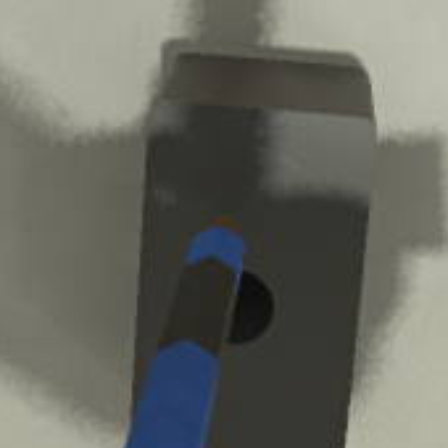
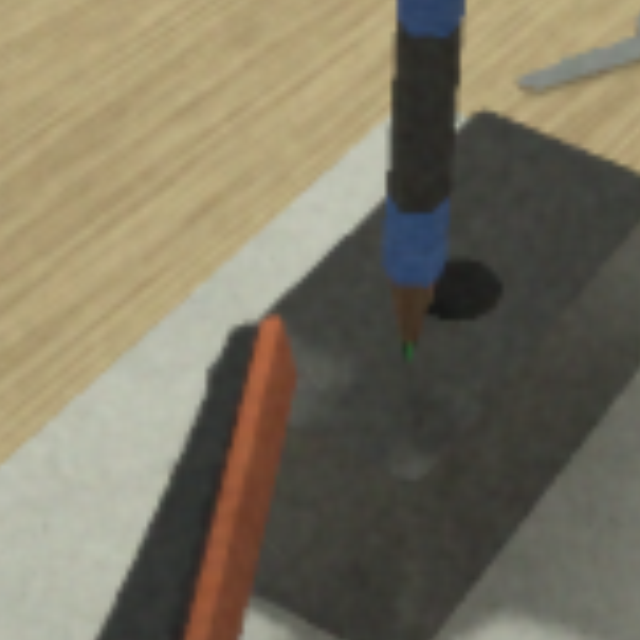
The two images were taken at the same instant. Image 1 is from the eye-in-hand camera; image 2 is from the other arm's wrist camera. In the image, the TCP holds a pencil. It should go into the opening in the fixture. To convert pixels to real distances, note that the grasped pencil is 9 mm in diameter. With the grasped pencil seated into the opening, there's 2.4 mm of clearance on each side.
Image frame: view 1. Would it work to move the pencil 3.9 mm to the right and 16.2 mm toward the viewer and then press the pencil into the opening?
Not yet. That move goes the wrong way. Shift the pencil 3.9 mm to the right and 16.2 mm away from the viewer. Then guide it straight in.
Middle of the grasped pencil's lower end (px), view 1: (228, 215)
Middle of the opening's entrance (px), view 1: (233, 307)
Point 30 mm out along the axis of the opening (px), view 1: (219, 384)
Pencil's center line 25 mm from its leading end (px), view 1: (213, 267)
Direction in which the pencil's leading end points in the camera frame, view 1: [0.06, -0.24, 0.97]
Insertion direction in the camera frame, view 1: [0.05, -0.24, 0.97]
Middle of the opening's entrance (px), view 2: (457, 289)
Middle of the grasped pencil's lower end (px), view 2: (407, 359)
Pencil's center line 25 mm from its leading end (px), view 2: (416, 230)
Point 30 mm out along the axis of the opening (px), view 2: (467, 135)
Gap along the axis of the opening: 0.2 mm
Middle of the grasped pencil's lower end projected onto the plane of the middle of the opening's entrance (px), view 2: (407, 360)
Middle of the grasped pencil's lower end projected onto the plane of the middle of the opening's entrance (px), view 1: (228, 214)
